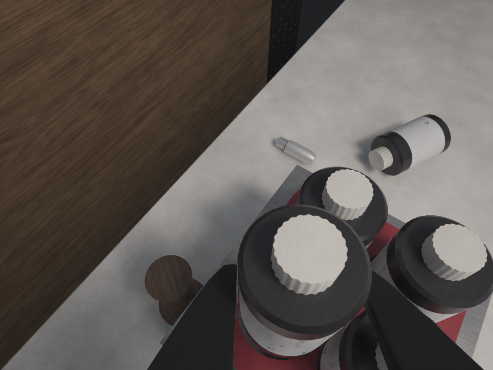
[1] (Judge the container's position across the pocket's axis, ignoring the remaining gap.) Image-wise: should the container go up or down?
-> Up
